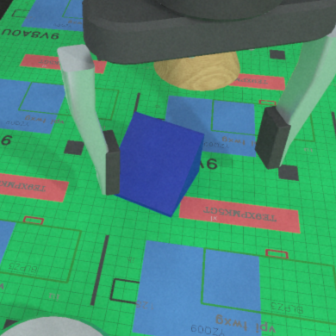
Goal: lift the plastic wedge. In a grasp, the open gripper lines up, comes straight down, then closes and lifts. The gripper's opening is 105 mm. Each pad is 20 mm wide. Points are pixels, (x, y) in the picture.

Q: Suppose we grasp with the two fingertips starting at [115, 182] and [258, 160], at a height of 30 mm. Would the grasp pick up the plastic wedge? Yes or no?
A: No
